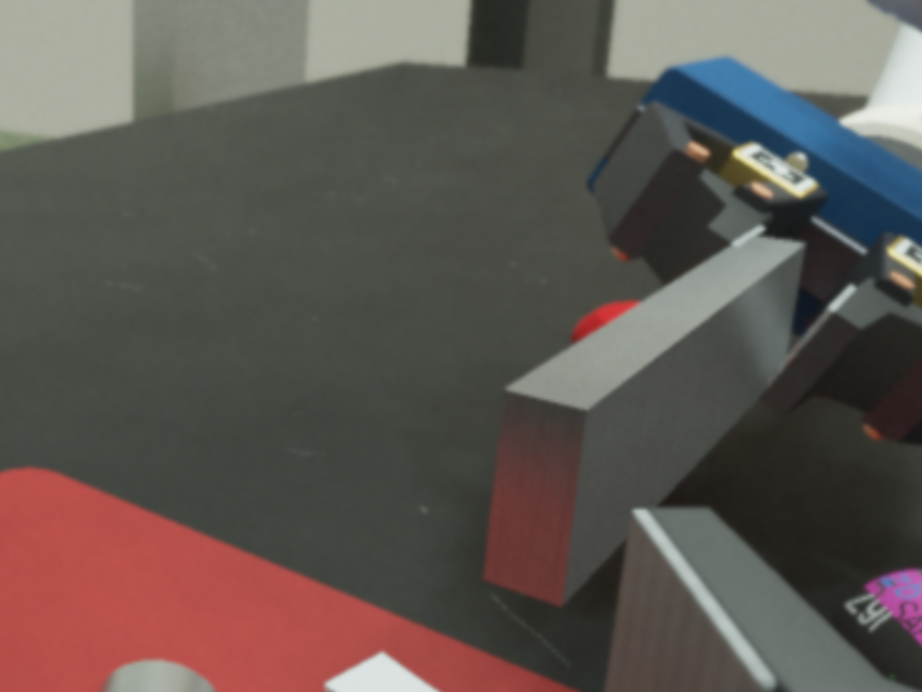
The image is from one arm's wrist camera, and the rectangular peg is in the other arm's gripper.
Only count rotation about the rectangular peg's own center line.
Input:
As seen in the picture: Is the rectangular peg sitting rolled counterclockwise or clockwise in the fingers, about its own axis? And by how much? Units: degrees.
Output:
Counterclockwise, 27°
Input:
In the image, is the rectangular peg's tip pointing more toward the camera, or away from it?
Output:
Toward
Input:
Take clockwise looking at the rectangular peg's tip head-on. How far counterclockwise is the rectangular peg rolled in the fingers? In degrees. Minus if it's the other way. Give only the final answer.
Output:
27
